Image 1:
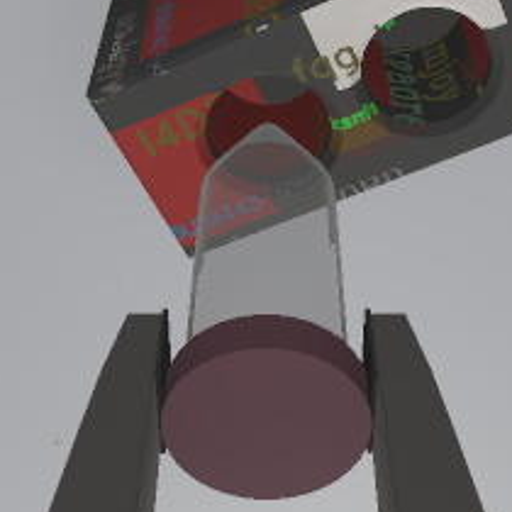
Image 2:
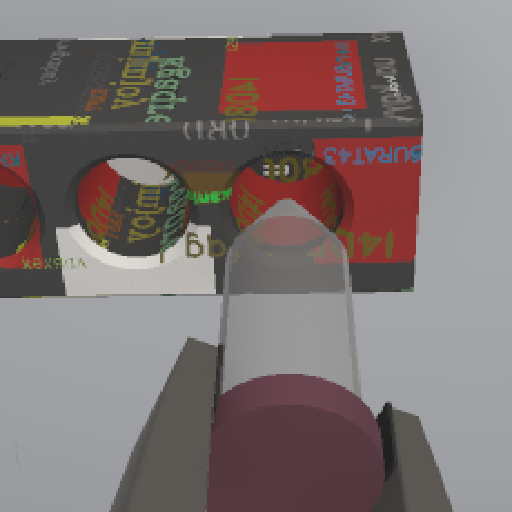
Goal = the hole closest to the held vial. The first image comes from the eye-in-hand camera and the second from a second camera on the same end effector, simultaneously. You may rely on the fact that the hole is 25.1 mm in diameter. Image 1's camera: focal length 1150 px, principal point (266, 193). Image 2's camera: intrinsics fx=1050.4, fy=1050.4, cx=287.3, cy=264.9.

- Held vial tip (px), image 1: (268, 136)
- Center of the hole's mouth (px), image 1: (268, 136)
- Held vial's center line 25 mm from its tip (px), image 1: (267, 209)
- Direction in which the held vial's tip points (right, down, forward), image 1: [0.00, -0.56, 0.83]
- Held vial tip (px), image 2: (286, 211)
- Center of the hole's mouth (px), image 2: (286, 211)
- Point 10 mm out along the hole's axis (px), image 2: (286, 235)
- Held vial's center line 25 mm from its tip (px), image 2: (287, 277)
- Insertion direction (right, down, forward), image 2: [0.00, -0.56, 0.83]
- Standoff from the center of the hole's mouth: 0.0 cm
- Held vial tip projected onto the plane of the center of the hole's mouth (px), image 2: (286, 211)
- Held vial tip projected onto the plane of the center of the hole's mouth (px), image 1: (268, 136)
